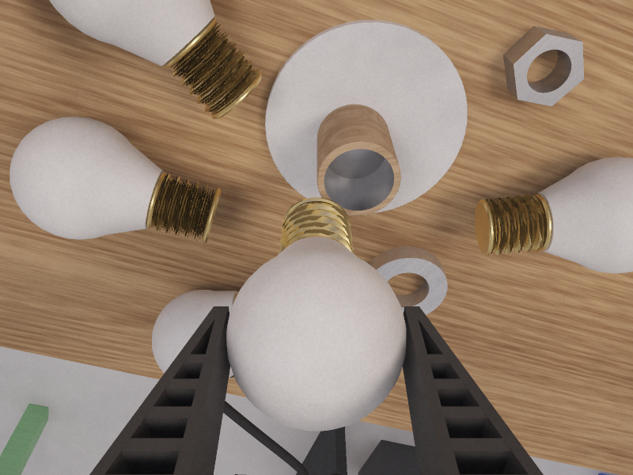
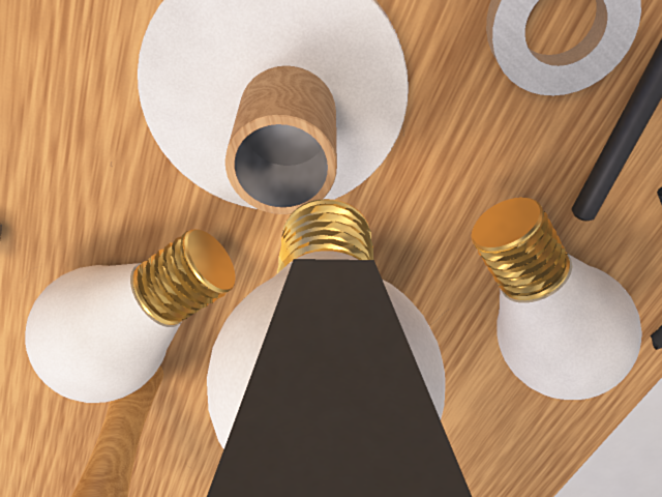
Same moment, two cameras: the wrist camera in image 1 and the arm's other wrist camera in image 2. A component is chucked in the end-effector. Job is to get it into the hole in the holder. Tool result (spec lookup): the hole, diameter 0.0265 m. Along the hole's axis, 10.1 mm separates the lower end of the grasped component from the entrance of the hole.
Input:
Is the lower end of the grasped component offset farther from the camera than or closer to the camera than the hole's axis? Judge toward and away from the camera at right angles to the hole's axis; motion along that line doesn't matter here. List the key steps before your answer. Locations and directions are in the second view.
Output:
The second view: leading end at (326, 235), hole at (281, 167)
The first view: leading end at (316, 224), hole at (359, 181)
Let g be the gap along the axis, d the offset away from the second view's camera, and s the offset to the right in the second view
s ≈ 14.0 mm
In the second view it looks 17.3 mm out along the axis: 0.48 g + 0.88 d - 0.07 s = 17.3
In the first view it looks 13.8 mm out along the axis: 0.49 g - 0.2 d + 0.85 s = 13.8
Solving: g = 10.1 mm, d = 15.3 mm
Answer: farther
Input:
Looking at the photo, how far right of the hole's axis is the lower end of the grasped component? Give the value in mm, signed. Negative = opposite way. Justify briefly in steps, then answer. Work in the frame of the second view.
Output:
Leading end at (326, 235), hole at (281, 167)
Gap along the axis ≈ 10.1 mm
Pushed straight in, it lands at (326, 216)
Its miss has a component of 48.4 px right
Scale that way ≈ 3.45 px/mm
Offset = 48.4 / 3.45 = 14.0 mm
Answer: 14.0
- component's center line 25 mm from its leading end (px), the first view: (316, 266)
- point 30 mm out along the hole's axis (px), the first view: (365, 225)
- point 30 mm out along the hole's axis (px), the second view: (273, 225)
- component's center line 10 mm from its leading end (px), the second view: (326, 255)
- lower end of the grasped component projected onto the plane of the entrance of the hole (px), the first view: (316, 210)
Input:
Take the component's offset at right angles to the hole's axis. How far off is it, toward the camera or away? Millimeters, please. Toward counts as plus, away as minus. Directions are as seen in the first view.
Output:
-11.8 mm
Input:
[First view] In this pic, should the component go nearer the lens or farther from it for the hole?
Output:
Nearer
